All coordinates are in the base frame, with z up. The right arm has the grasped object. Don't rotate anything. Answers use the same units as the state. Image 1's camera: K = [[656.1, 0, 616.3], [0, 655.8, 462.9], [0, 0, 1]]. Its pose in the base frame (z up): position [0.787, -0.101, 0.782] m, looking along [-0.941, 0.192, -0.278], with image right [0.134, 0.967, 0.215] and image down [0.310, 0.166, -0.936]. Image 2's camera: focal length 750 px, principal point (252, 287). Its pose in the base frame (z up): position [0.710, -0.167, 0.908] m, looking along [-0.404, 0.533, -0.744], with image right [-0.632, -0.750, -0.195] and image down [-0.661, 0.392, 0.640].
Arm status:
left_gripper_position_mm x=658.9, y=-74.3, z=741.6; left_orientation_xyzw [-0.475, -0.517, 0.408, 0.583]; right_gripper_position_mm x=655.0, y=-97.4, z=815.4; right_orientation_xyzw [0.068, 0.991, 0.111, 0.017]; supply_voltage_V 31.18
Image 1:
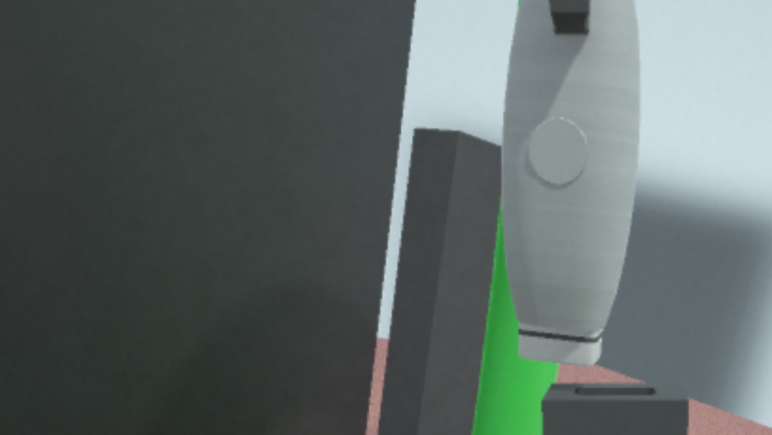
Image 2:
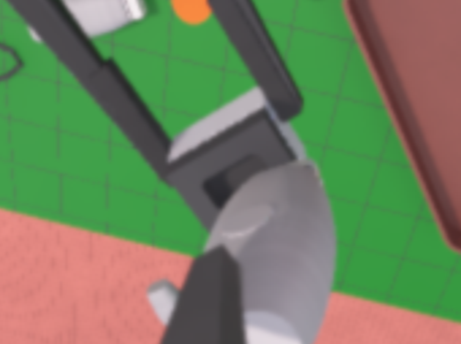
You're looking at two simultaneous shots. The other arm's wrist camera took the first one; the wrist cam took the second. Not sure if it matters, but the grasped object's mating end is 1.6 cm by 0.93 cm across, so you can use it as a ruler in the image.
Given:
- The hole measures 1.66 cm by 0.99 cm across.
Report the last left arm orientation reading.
[-0.475, -0.517, 0.408, 0.583]
